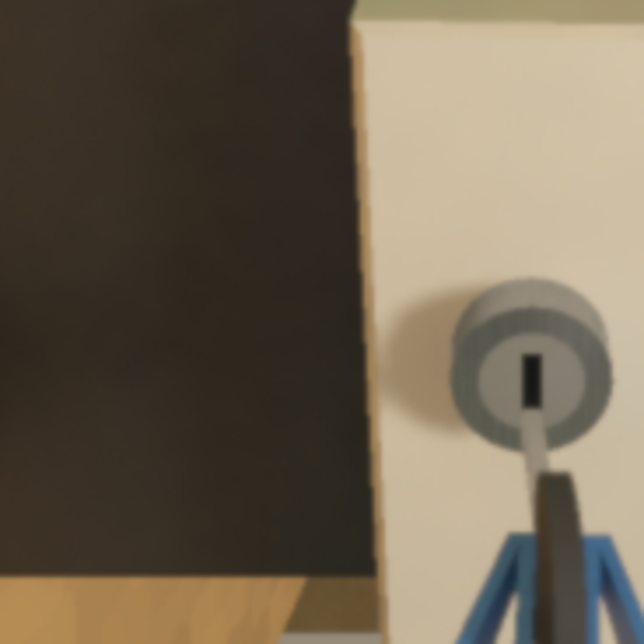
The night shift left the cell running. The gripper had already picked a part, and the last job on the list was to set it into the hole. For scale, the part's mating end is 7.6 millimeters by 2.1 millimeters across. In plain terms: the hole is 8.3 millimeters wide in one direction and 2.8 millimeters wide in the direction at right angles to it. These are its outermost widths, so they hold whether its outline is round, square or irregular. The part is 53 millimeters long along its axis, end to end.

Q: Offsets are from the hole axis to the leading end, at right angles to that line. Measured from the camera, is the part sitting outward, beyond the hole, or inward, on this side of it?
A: Outward

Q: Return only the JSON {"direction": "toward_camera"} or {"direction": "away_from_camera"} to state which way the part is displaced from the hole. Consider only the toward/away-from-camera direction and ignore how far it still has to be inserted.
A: {"direction": "away_from_camera"}

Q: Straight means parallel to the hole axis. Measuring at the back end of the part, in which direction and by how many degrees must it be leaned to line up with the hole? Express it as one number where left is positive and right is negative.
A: +3.1°

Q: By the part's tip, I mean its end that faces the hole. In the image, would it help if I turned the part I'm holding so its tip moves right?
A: Yes

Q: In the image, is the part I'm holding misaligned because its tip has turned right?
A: No
